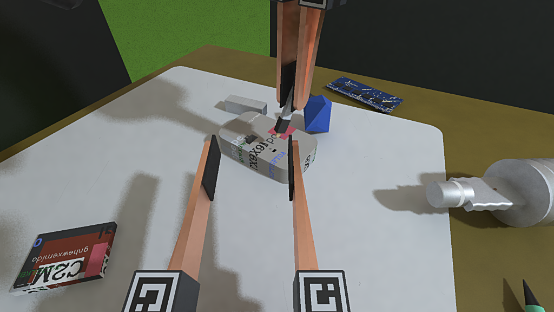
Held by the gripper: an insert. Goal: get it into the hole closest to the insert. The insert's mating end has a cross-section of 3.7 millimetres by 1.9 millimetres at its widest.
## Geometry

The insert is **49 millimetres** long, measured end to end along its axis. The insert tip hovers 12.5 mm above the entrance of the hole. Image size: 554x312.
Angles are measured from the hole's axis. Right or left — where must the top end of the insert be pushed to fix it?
It must be pushed to the left.

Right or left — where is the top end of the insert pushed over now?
It is pushed over to the right.

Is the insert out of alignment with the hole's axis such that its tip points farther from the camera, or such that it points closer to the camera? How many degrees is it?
Closer, 10 degrees

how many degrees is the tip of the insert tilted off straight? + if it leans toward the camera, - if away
+10°

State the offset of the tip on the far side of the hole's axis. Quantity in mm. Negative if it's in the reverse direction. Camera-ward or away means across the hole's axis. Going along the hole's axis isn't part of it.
2.8

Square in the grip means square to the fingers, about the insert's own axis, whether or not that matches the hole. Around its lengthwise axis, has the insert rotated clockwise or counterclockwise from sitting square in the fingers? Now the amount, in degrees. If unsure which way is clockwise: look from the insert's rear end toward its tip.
Unclear from this view: probably between 59 degrees clockwise and 20 degrees counterclockwise. I'd look again from closer, or from another side.

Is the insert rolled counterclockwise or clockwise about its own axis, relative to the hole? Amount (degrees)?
Can't tell exactly from this view: somewhere between 88 degrees clockwise and 9 degrees clockwise. I'd look again from closer, or from another side.

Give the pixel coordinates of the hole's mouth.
(274, 150)

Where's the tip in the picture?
(276, 137)

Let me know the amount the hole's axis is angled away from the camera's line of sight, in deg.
48 degrees

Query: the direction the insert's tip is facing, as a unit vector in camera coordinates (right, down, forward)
[-0.35, 0.78, 0.51]

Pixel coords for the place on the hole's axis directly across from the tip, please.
(274, 139)

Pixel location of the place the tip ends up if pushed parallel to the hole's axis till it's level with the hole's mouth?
(276, 148)
